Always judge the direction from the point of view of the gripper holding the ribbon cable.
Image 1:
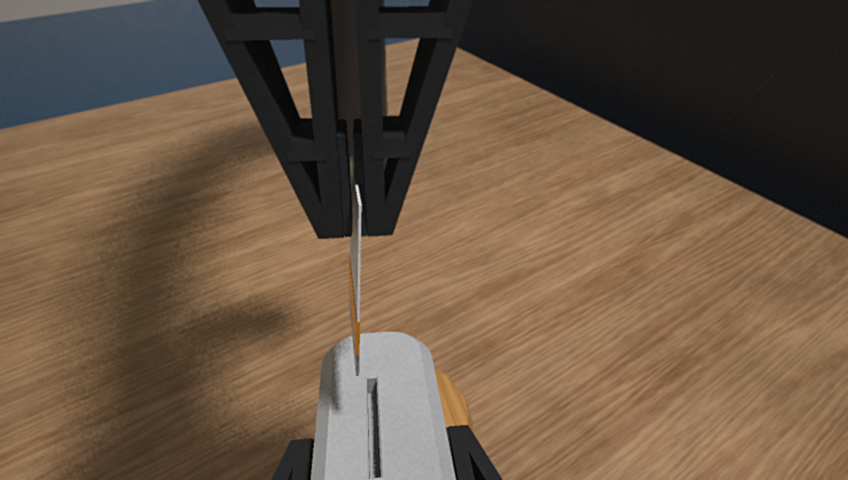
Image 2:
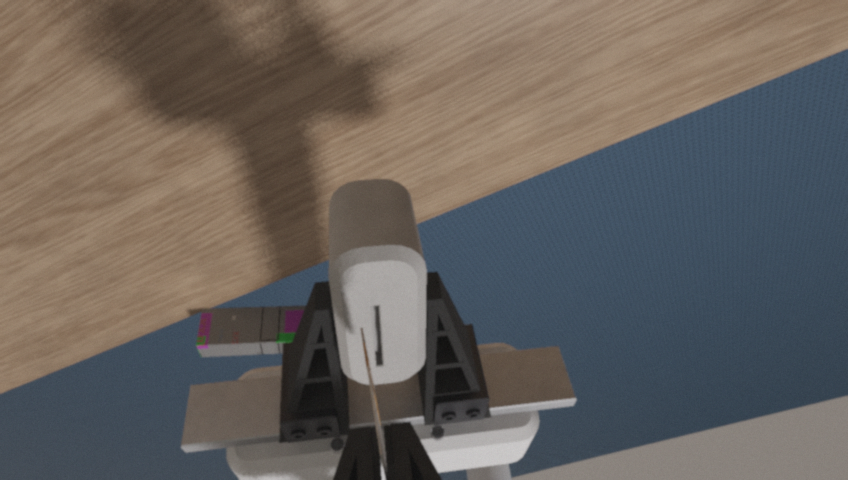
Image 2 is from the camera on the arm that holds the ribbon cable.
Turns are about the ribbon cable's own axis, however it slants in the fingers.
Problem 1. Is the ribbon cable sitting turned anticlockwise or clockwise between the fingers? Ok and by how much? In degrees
3.7° anticlockwise
